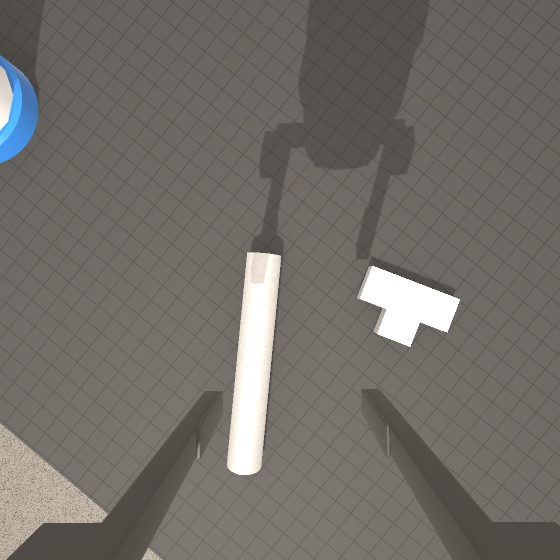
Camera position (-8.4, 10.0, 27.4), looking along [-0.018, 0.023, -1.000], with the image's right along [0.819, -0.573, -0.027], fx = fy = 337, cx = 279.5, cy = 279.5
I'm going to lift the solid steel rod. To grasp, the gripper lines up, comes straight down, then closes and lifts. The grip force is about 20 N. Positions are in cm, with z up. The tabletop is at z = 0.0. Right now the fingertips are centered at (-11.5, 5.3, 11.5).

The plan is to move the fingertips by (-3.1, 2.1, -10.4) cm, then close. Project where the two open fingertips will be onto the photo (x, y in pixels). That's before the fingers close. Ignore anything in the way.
(200, 355) and (283, 354)

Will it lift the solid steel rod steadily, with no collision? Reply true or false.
true
